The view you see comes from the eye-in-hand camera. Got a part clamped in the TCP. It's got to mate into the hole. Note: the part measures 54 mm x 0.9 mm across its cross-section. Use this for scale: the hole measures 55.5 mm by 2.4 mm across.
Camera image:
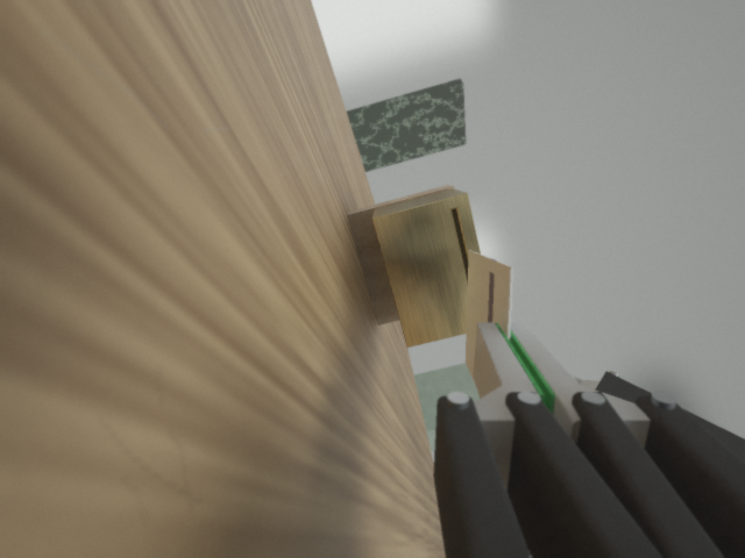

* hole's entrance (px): [466, 264]
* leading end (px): [467, 306]
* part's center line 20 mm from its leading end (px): [474, 314]
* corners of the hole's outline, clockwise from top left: [451, 210], [456, 208], [480, 316], [476, 317]
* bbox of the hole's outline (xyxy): [451, 208, 480, 317]
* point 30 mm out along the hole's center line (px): [478, 278]
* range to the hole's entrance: 23.1 cm
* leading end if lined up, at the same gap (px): [470, 269]
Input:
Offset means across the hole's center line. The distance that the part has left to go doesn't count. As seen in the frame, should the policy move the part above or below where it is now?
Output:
Above
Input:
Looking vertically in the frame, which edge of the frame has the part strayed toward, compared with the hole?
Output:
The bottom edge
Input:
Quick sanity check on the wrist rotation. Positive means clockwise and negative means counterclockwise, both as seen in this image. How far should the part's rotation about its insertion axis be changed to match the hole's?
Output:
-15°
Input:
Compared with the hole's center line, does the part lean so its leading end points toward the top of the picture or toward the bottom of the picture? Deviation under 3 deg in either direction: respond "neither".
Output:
down
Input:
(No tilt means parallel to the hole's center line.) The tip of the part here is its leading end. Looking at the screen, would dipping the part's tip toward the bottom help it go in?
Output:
No
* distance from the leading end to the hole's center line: 18.4 mm
